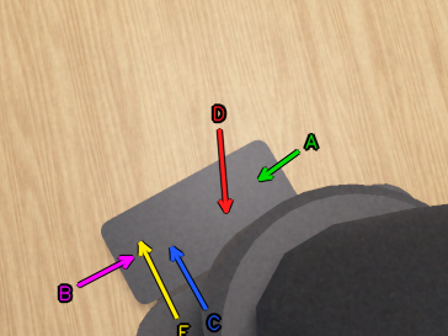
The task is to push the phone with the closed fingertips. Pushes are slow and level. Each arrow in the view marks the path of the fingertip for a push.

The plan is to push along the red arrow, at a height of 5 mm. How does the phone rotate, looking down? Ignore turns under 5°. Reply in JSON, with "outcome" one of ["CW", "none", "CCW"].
{"outcome": "CW"}
